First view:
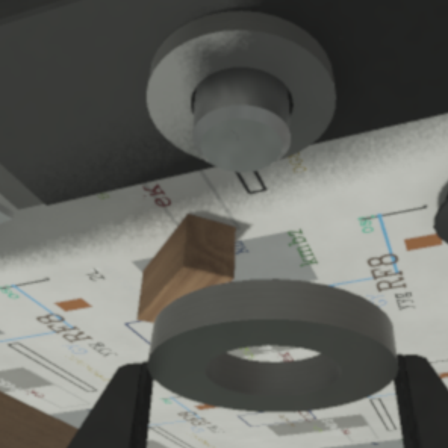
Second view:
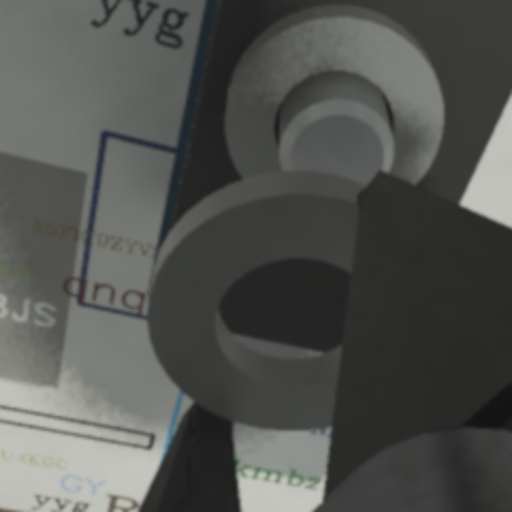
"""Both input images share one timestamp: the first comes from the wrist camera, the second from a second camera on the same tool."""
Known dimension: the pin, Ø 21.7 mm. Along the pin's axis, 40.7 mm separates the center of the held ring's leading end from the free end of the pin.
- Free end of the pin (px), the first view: [241, 147]
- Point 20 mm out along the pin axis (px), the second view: [342, 216]
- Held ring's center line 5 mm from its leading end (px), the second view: [296, 319]
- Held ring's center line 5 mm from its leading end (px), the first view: [273, 363]
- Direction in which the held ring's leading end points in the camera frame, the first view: [0.01, -0.77, 0.64]
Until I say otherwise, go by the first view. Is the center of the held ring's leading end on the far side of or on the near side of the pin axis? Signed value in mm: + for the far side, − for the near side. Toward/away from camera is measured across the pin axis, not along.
5.9
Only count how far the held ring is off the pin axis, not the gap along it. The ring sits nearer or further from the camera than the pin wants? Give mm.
Further, 5.9 mm.
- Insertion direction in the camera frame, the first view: [-0.03, -0.77, 0.63]
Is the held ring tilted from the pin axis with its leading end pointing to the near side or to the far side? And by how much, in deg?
0°
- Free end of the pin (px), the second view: [337, 159]
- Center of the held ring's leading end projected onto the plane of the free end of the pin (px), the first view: [269, 164]
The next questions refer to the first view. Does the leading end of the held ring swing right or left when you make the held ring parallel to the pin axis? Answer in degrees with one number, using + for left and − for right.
2
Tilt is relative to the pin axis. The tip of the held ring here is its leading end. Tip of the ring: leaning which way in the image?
Right
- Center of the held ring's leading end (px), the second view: [294, 299]
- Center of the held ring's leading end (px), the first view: [273, 336]
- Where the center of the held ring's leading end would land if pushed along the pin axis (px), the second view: [292, 167]
